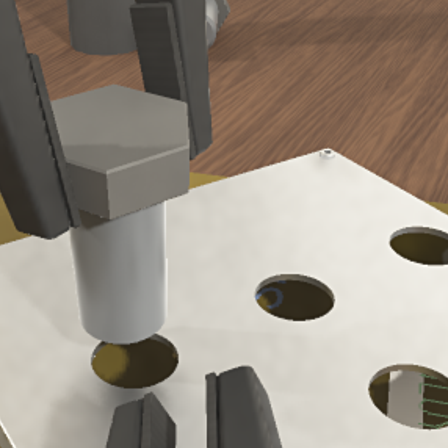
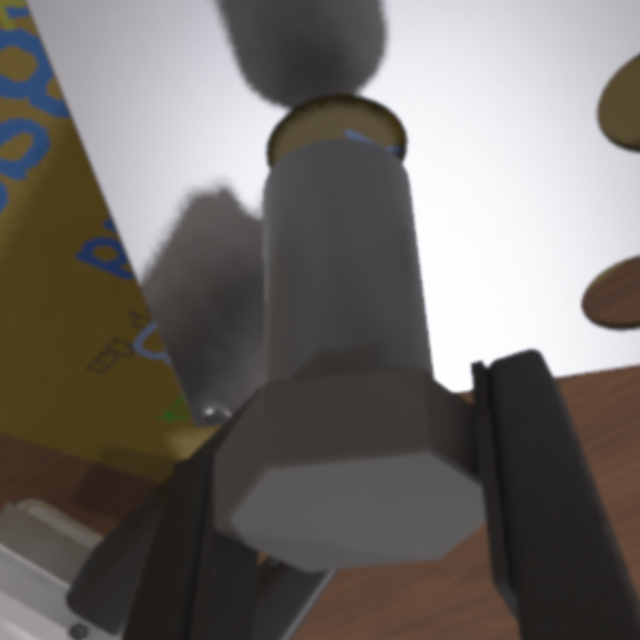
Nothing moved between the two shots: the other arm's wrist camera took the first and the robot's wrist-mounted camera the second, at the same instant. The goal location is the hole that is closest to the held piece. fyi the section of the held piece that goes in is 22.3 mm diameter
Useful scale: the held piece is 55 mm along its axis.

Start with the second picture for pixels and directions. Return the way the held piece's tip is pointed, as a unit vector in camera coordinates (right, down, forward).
[-0.05, -0.82, 0.57]
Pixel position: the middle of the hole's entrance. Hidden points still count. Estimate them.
[337, 151]
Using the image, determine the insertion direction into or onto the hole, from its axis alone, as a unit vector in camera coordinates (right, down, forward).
[-0.08, -0.77, 0.63]
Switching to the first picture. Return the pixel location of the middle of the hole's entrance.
[134, 358]
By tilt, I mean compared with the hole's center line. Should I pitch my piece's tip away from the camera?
No.
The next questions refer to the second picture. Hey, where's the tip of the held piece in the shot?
[336, 181]
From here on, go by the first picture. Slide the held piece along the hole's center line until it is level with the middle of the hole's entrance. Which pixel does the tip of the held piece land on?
[125, 350]
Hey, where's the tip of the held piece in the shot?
[123, 318]
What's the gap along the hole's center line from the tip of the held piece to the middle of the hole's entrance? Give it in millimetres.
10.9 mm
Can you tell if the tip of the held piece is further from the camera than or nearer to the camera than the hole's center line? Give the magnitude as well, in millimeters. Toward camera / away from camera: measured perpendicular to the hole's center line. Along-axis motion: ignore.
Further, 3.2 mm
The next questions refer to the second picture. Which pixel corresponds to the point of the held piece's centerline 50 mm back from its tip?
[359, 482]
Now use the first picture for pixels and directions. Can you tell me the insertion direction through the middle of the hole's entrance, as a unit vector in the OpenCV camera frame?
[0.01, 0.78, 0.63]
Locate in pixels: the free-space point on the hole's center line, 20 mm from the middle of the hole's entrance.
[132, 297]
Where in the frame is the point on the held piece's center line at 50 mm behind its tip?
[112, 144]
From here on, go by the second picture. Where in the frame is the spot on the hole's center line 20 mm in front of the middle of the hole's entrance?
[350, 242]
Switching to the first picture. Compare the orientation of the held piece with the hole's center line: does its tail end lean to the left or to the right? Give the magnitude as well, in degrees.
0°
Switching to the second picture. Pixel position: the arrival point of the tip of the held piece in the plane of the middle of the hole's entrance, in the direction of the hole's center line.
[329, 133]
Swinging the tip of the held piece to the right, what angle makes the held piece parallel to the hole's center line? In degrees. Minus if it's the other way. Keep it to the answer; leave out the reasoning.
-3
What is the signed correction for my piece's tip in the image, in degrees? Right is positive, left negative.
-3°
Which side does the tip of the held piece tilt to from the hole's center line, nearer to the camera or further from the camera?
Nearer
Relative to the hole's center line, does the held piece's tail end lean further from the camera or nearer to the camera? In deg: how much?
Further, 4°
